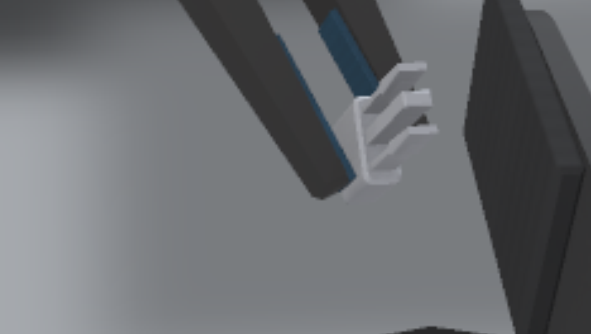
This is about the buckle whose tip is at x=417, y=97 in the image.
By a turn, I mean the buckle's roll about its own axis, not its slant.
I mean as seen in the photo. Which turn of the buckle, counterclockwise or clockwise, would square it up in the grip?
counterclockwise
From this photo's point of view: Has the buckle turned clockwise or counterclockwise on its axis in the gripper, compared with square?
clockwise
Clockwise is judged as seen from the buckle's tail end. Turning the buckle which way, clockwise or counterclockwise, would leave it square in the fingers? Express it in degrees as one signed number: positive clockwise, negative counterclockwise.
22
